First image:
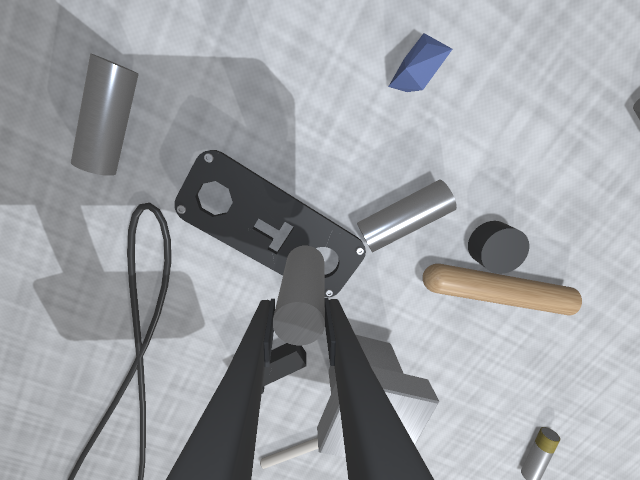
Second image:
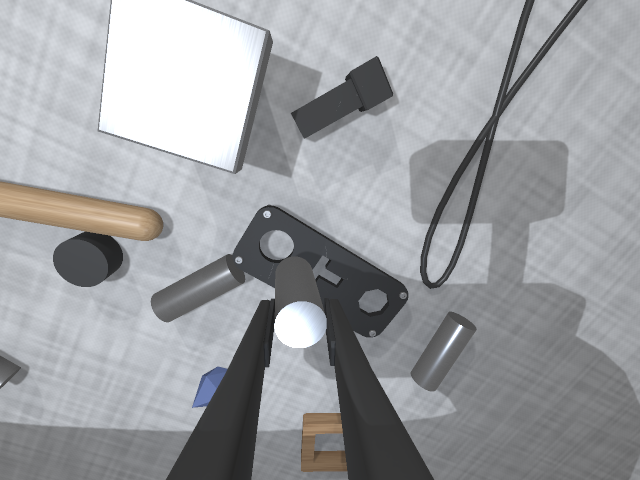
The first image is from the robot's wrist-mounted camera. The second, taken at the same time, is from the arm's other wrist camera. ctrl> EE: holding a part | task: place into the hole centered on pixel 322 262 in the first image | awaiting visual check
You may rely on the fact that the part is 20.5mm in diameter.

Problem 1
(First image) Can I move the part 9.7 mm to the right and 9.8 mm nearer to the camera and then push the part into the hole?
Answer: No. That move goes the wrong way. Tilt the part's back end 4 deg to the right and 3 deg nearer to the camera, pivoting on its tip. Shift the part 9.7 mm to the right and 9.8 mm further from the camera. Then guide it straight in.

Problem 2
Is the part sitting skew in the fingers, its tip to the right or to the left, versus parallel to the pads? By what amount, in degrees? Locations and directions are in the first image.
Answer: 4 deg right
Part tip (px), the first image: (305, 262)
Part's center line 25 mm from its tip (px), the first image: (302, 286)
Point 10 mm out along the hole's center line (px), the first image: (323, 269)
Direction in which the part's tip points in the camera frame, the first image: [0.01, -0.39, 0.92]
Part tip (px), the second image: (294, 274)
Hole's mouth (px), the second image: (276, 246)
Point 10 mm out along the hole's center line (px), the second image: (275, 252)
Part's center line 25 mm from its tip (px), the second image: (296, 293)
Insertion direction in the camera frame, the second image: [-0.05, -0.34, 0.94]
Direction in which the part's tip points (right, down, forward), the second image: [-0.12, -0.28, 0.95]
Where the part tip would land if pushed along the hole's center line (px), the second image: (294, 260)
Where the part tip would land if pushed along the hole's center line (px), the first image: (304, 249)

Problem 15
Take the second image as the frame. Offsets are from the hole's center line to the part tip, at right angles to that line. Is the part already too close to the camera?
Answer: No

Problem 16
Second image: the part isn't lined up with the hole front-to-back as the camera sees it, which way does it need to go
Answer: forward, toward the camera
